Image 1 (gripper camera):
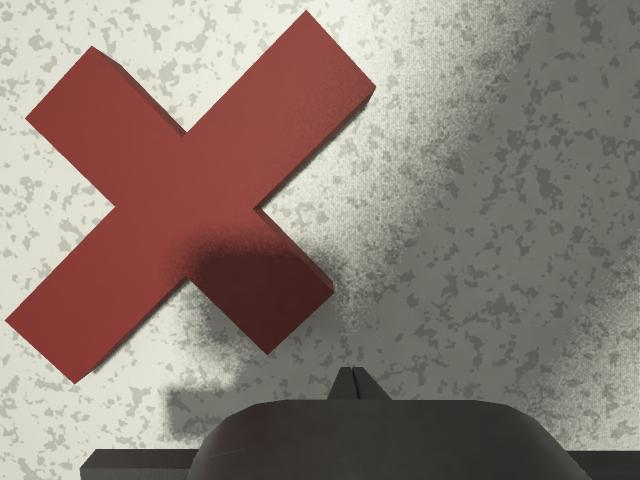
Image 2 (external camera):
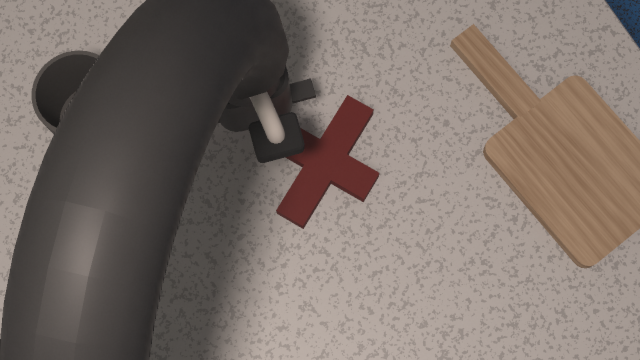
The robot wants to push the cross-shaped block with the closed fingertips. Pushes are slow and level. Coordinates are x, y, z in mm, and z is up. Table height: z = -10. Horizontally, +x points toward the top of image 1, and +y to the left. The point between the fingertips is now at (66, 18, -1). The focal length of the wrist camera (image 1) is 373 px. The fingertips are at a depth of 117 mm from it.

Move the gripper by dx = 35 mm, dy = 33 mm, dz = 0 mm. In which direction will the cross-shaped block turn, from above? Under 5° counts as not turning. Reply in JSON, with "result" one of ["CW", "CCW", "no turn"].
{"result": "no turn"}

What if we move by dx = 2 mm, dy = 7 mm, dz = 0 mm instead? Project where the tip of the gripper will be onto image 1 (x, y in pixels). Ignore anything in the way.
(330, 366)
